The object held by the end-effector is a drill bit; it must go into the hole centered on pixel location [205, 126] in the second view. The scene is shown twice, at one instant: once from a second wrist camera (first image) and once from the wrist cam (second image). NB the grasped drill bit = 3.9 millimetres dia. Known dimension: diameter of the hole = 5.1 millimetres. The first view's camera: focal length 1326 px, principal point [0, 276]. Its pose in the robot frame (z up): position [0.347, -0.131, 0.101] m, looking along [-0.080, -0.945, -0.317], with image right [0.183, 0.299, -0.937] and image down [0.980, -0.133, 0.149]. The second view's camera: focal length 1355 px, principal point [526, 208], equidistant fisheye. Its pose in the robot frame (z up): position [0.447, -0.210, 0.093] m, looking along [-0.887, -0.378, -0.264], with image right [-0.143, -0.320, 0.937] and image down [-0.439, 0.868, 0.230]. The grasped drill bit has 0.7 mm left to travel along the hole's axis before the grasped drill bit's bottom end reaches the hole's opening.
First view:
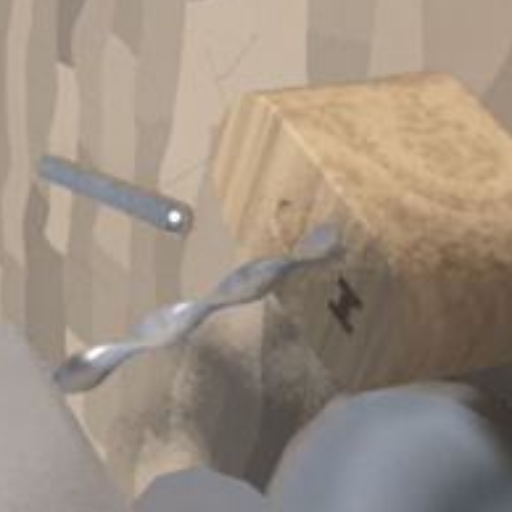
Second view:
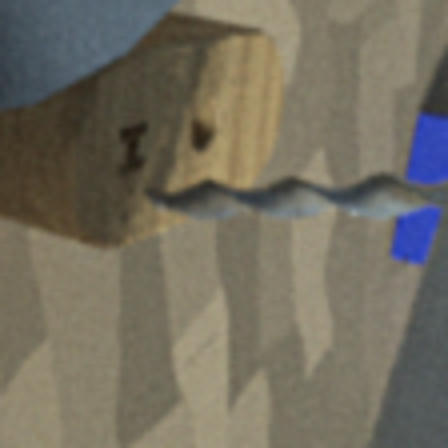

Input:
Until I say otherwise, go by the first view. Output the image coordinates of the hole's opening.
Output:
[284, 223]
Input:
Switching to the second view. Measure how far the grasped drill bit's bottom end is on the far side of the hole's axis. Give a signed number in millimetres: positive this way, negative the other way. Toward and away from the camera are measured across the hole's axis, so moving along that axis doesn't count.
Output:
-6.7
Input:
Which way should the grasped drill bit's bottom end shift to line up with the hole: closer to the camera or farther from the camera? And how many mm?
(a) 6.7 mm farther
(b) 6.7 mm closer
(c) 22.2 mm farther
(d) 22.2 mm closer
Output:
a
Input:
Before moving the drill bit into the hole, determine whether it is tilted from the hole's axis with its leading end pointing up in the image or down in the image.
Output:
down
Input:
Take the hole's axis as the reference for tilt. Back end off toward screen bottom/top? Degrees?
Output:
Toward screen top, 12.7°
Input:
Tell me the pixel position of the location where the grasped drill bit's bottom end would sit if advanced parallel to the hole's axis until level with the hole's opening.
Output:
[152, 198]
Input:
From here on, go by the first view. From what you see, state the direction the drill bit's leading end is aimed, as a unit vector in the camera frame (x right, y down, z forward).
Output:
[0.87, -0.44, 0.21]
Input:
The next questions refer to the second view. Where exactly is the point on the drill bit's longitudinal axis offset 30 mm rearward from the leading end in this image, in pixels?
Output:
[420, 194]
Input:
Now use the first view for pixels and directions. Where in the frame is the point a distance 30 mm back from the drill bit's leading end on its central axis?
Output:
[82, 371]
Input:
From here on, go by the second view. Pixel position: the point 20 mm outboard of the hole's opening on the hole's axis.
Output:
[382, 169]
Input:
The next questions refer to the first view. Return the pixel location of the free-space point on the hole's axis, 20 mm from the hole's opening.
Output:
[119, 249]
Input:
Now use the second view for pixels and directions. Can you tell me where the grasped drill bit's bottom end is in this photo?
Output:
[158, 200]
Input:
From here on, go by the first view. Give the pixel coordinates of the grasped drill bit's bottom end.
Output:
[334, 238]
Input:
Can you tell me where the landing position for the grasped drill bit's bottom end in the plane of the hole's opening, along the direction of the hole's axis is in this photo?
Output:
[340, 237]
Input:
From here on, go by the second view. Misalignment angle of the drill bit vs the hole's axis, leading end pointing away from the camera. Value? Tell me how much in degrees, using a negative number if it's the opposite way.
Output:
13.3
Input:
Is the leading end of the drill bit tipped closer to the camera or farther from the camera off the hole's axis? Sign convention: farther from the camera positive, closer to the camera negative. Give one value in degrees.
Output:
13.3
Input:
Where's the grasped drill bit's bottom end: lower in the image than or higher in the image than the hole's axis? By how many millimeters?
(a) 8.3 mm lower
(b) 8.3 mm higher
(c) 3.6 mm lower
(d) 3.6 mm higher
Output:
a
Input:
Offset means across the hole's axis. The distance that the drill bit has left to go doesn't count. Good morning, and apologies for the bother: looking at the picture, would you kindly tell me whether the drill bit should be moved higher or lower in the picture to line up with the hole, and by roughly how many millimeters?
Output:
Higher, by 8.3 mm
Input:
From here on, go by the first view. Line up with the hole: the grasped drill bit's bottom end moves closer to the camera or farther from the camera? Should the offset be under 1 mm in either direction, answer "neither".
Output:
farther
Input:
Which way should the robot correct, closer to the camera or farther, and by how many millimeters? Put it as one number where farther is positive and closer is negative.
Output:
+10.4 mm
